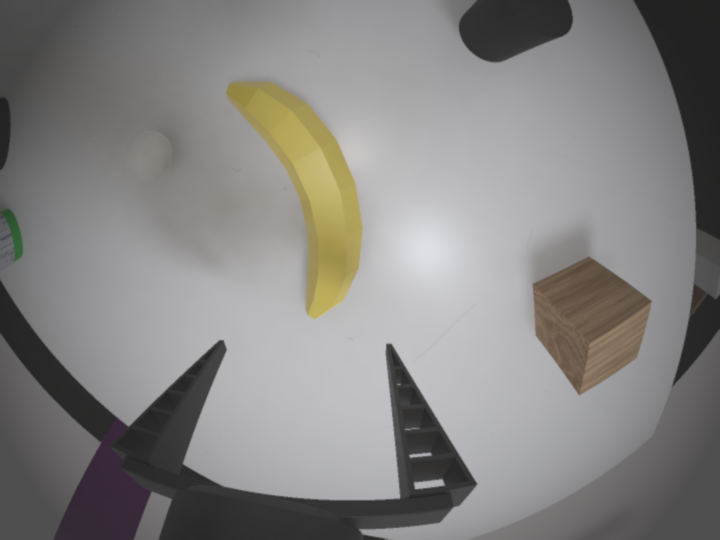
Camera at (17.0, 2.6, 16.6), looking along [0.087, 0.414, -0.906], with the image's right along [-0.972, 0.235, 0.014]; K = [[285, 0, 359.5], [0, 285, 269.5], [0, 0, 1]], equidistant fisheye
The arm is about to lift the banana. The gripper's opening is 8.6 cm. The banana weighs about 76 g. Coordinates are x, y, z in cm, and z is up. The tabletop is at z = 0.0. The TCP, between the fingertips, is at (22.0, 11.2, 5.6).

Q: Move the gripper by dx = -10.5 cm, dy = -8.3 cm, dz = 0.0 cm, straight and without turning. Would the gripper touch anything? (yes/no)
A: no

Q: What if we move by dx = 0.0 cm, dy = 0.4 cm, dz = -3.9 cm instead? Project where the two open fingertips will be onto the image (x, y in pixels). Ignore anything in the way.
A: (249, 312) and (381, 312)

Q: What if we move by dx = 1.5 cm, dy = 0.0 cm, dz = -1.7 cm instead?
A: (216, 330) and (356, 334)
